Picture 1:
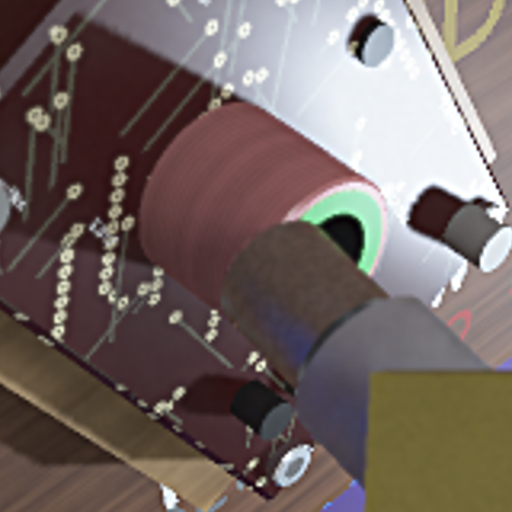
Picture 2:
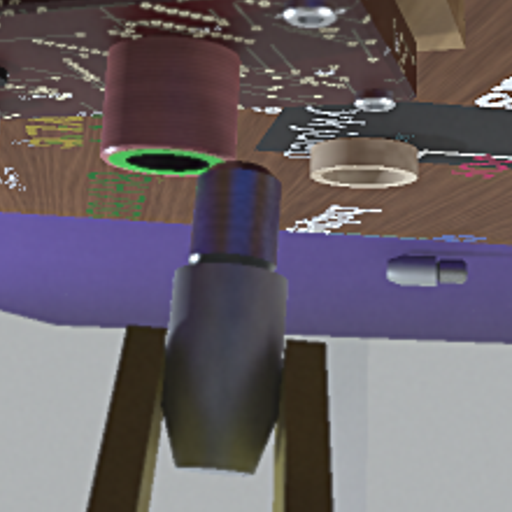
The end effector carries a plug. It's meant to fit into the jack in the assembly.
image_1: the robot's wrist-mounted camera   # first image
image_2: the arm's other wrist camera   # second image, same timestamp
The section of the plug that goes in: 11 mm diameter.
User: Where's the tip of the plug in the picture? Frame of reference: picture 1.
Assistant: (262, 261)
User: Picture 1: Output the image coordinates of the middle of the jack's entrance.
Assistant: (321, 267)
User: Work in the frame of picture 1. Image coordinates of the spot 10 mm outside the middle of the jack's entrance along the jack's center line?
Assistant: (398, 323)
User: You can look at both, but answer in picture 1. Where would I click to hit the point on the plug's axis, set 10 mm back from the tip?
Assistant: (333, 334)
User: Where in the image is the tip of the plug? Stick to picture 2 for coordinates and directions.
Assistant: (240, 171)
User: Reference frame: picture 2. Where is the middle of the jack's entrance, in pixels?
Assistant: (167, 162)
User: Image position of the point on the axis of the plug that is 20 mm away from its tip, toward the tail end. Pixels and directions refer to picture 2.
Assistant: (227, 326)
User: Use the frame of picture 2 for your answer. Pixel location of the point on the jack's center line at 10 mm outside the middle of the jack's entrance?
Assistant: (163, 235)
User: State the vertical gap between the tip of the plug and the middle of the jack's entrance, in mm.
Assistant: 2.4
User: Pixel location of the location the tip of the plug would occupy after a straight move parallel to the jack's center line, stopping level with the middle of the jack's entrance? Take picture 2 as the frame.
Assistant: (241, 153)
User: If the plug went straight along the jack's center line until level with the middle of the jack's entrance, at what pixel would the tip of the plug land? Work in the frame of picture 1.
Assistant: (242, 247)
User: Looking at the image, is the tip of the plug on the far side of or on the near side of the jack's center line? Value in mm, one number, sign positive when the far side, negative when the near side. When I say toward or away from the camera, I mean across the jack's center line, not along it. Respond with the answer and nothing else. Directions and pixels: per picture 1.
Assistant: -12.3
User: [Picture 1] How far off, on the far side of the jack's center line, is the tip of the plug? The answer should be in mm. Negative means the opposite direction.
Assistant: -12.3
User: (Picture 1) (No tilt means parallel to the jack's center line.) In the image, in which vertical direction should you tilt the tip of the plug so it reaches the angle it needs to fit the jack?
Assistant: Down
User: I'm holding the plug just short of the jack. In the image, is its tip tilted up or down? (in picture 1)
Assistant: Up
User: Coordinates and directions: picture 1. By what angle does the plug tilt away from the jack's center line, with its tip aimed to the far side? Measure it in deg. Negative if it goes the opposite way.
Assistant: +1
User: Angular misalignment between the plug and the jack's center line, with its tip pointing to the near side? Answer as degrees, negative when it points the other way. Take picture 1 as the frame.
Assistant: -1
